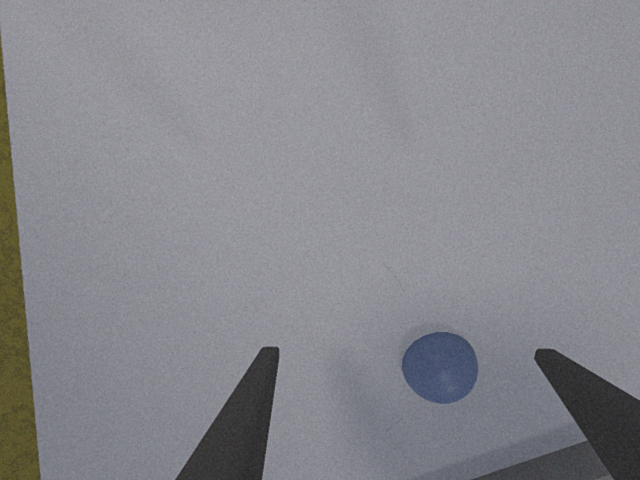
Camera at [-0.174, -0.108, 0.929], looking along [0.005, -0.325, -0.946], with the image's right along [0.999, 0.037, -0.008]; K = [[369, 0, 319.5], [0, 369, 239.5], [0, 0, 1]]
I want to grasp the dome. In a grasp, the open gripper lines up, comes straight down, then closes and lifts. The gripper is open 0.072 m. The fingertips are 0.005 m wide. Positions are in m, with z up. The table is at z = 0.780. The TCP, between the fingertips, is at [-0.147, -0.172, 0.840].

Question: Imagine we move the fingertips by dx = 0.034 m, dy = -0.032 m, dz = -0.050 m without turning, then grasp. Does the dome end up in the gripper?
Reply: No.

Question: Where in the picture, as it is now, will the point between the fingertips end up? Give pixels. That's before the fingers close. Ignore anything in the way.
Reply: [452, 348]
